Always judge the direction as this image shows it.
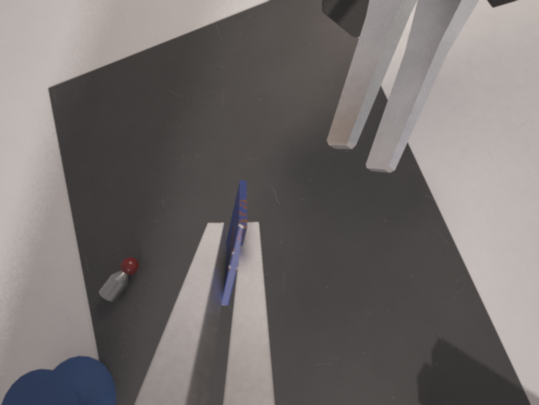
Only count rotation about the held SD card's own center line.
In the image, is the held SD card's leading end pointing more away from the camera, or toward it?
away
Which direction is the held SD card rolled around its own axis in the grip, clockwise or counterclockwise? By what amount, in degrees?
14 deg clockwise
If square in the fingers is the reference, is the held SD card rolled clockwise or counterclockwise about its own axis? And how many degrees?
14 deg clockwise
